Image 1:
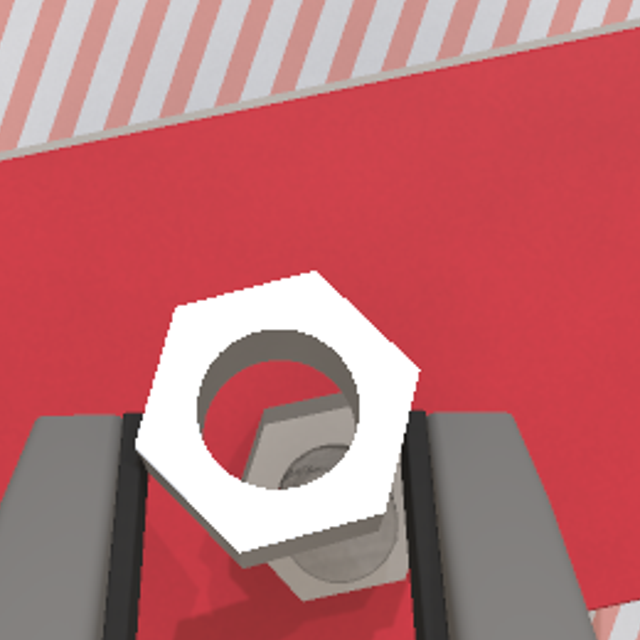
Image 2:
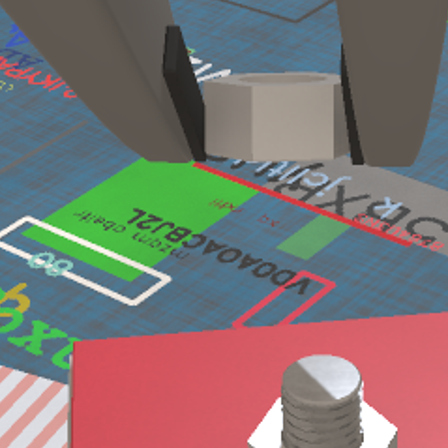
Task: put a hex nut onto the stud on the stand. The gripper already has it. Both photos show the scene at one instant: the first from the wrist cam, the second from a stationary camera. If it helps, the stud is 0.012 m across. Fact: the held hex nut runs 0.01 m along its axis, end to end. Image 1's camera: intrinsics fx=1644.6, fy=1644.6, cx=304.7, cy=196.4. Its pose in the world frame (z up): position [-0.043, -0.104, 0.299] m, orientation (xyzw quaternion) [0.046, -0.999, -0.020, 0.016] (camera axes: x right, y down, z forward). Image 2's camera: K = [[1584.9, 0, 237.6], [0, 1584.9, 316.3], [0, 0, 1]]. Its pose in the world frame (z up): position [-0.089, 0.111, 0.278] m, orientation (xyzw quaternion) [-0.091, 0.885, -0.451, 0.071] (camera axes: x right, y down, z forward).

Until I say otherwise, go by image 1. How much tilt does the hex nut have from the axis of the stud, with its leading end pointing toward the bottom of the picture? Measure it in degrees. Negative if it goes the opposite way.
22

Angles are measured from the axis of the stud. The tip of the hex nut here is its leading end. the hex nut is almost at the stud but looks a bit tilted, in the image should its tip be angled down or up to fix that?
its tip should be angled up.

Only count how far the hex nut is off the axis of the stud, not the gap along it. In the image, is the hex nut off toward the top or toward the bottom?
Top

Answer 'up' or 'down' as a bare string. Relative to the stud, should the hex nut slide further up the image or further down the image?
down

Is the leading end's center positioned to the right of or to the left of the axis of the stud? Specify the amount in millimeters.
Left, 6.4 mm
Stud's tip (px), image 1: [340, 526]
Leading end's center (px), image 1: [279, 434]
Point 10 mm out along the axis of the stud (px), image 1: [345, 553]
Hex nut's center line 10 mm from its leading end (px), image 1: [278, 408]
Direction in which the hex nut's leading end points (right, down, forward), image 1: [0.00, 0.33, 0.94]
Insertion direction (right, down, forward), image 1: [-0.03, -0.04, 1.00]
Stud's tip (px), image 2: [321, 377]
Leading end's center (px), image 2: [283, 151]
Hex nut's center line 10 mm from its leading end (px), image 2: [282, 80]
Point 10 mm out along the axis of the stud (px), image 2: [320, 321]
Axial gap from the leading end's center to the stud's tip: 28.6 mm
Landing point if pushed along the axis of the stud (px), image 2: [288, 316]
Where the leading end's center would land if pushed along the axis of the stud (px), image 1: [275, 380]
